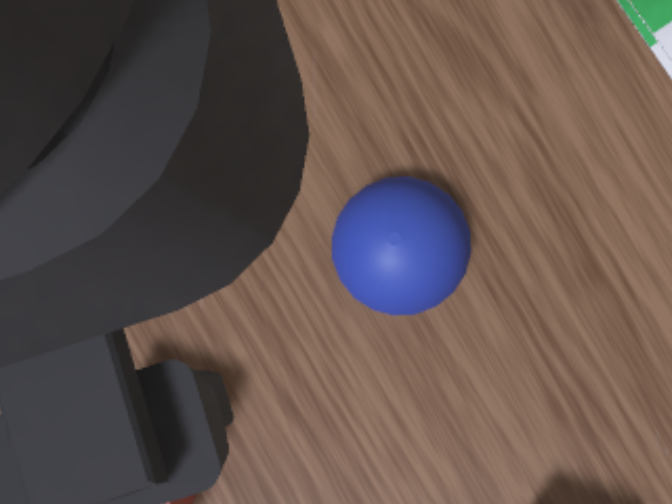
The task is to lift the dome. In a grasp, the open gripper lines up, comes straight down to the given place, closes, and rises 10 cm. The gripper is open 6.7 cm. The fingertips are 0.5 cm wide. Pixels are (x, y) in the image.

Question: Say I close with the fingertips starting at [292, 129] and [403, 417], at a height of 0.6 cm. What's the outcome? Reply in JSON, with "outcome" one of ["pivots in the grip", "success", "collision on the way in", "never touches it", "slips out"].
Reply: {"outcome": "slips out"}
